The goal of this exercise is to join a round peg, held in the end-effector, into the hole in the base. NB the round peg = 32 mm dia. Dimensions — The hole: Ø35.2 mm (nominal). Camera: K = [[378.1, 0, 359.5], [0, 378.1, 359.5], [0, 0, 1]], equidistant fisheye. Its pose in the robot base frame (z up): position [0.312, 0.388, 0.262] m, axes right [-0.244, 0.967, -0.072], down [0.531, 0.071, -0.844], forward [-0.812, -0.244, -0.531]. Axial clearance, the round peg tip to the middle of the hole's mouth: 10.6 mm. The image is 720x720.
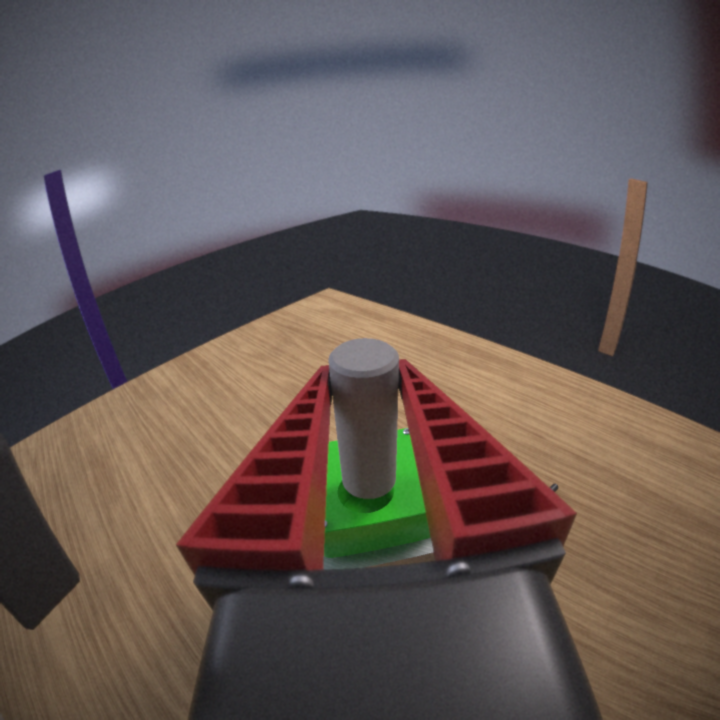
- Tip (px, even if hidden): (369, 479)
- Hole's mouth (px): (365, 490)
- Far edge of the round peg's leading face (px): (367, 462)
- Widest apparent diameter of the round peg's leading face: 47 px
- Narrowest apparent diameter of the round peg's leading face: 36 px
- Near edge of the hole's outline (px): (367, 513)
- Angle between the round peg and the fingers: 81°
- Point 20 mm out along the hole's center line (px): (363, 469)
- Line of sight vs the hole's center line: 38°
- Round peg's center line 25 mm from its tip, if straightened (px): (366, 450)
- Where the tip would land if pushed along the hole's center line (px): (370, 490)

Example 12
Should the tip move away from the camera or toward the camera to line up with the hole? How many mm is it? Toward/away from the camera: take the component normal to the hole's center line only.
0.3 mm away

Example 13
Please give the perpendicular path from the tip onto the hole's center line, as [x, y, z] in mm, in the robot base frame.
[0.5, -2.5, 0.0]

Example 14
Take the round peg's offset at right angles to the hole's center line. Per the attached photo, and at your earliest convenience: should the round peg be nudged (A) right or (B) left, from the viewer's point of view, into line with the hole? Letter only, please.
B

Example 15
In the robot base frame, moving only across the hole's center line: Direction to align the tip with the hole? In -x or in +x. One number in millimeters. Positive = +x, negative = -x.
0.5

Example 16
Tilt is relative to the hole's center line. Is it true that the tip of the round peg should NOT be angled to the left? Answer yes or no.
yes

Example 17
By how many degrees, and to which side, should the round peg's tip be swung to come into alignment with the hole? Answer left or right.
2 degrees, right

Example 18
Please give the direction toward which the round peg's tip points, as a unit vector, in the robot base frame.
[0.00, -0.03, -1.00]
